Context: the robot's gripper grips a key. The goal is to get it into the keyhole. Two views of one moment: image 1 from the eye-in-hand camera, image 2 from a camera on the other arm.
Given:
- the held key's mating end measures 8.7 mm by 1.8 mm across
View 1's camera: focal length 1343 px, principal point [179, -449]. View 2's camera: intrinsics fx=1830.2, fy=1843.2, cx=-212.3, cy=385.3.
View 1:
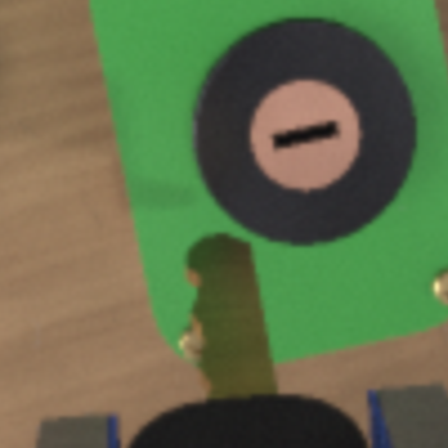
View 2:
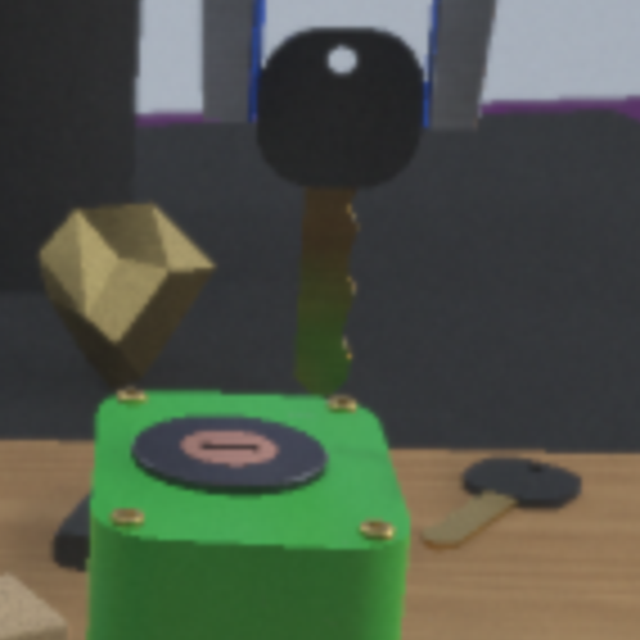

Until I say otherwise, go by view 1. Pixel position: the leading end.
[215, 240]

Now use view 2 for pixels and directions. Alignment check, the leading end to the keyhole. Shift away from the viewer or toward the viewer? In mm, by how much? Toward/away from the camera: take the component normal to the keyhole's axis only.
9.3 mm toward

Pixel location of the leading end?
[321, 395]

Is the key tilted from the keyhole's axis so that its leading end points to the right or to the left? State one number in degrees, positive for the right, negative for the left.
1

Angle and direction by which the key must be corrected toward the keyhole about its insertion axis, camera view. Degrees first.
7° counterclockwise

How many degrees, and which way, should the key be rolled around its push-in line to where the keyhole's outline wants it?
7° counterclockwise.

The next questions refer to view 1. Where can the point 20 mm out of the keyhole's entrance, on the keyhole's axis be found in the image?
[326, 207]

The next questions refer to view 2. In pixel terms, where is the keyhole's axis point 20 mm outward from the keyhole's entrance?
[236, 326]

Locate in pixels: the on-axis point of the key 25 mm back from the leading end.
[330, 242]

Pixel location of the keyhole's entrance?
[228, 447]

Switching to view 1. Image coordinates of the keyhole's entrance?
[305, 134]

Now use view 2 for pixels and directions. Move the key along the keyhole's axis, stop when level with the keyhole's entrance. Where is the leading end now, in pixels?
[318, 432]

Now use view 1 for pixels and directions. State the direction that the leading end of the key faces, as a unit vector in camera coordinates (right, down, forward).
[-0.04, -0.01, 1.00]

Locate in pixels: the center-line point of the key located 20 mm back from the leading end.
[228, 331]

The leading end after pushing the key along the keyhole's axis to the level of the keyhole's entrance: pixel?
[213, 216]
